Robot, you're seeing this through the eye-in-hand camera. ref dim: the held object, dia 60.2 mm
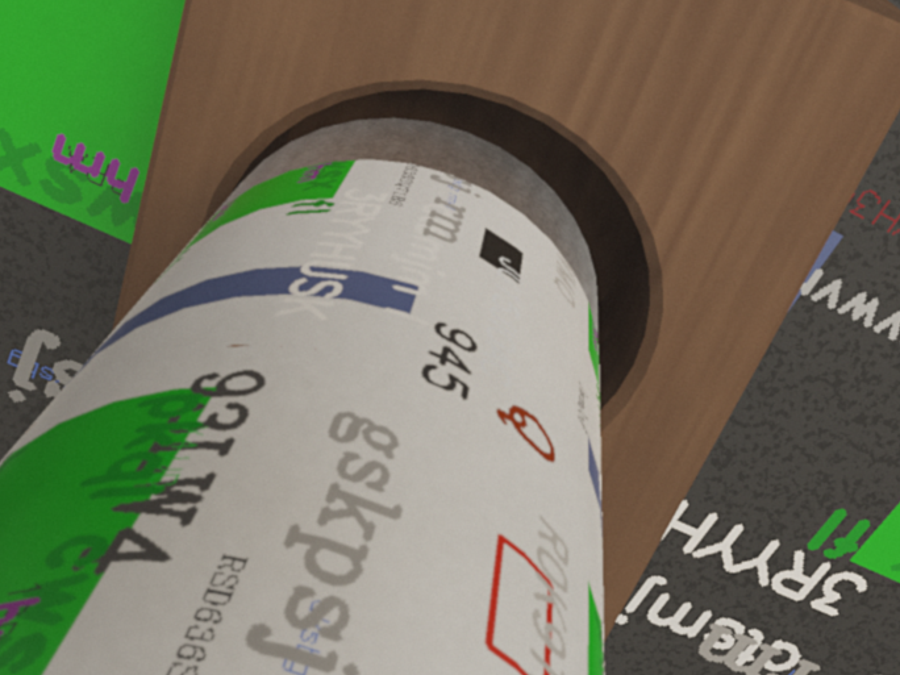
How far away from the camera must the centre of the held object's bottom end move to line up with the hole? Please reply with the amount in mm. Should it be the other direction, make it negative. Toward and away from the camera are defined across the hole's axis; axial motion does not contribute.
+1
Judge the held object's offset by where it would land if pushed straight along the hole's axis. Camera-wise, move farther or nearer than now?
Farther
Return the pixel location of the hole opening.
(432, 304)
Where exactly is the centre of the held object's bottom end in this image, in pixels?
(407, 295)
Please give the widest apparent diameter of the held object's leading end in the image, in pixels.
360
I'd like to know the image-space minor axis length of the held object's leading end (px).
308
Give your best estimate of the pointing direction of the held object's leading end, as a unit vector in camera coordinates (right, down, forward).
[-0.01, -0.42, 0.91]
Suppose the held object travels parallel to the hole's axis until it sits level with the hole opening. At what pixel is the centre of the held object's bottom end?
(408, 292)
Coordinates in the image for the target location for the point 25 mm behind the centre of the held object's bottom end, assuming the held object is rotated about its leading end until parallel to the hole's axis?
(375, 386)
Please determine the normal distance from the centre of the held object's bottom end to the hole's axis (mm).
4
